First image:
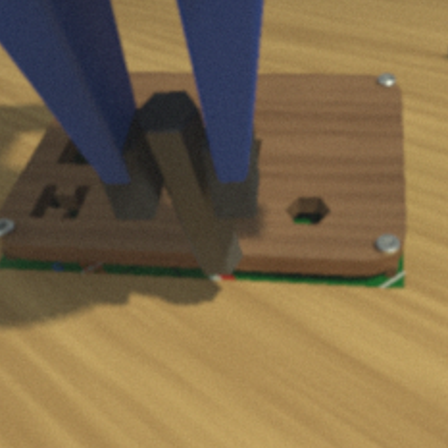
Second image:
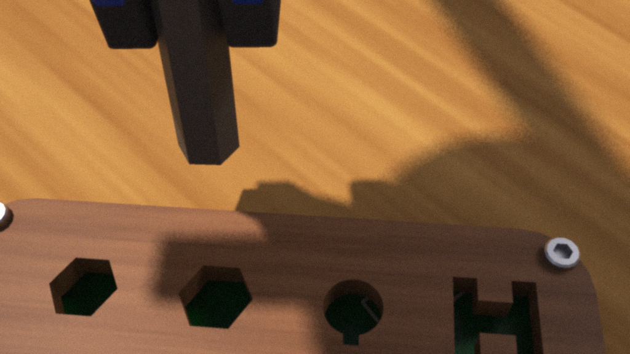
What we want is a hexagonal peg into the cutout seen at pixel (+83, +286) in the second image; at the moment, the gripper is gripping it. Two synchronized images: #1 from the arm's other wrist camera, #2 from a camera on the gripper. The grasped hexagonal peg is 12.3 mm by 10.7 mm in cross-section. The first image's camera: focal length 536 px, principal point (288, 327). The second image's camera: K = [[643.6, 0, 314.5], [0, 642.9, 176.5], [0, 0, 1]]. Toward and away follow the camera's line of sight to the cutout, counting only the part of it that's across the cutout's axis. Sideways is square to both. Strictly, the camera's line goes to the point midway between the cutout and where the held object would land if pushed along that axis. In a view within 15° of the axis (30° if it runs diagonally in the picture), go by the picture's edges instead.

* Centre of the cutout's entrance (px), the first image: (308, 210)
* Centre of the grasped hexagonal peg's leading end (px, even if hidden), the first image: (219, 258)
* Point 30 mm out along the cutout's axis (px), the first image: (306, 119)
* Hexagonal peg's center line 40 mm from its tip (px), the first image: (175, 137)
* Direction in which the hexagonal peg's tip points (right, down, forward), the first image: [0.10, 0.46, 0.88]
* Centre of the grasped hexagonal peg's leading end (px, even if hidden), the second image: (209, 147)
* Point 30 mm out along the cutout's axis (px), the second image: (16, 198)
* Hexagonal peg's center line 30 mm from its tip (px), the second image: (189, 17)
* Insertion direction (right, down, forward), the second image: [0.04, 0.58, 0.81]
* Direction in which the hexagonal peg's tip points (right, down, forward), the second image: [-0.01, 0.69, 0.72]
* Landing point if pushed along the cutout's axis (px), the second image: (216, 172)
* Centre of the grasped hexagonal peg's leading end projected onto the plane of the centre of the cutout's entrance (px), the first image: (224, 280)

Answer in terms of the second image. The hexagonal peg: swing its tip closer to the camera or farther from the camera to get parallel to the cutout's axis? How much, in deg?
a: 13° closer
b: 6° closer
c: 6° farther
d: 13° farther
c

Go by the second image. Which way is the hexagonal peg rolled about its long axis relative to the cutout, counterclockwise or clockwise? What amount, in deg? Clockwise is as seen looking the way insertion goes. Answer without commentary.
Counterclockwise, 4°

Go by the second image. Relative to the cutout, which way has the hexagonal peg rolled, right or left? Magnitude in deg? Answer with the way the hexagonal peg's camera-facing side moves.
Right, 4°

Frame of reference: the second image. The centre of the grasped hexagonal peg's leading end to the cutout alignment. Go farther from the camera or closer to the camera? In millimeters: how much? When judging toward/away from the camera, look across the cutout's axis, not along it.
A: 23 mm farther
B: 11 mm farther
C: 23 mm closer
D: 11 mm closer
D

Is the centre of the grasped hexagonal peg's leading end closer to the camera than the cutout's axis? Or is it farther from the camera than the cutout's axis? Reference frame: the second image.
Farther

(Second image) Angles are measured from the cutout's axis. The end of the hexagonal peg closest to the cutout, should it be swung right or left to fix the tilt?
It should be swung right.

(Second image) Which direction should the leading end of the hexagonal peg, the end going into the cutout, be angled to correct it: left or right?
right

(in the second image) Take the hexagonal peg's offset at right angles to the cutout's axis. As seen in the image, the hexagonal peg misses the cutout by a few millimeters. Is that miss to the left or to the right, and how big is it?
To the right, 33 mm

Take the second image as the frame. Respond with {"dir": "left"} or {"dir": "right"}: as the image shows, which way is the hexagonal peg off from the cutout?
{"dir": "right"}

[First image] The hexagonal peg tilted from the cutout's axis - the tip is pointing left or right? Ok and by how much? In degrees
Right, 4°

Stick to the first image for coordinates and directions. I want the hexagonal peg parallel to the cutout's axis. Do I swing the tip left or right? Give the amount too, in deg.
Left, 4°
